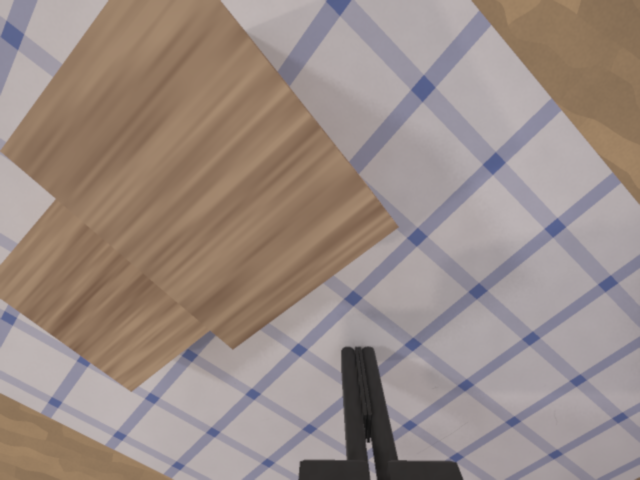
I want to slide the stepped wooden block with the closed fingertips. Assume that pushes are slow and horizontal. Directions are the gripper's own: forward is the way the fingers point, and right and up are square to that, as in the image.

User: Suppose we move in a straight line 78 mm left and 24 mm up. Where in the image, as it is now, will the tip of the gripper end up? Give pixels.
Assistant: [134, 304]

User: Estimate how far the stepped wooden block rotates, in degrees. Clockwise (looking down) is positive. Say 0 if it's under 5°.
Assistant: 23

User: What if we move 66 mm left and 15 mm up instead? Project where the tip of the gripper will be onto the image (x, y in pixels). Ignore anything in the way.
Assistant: [171, 325]
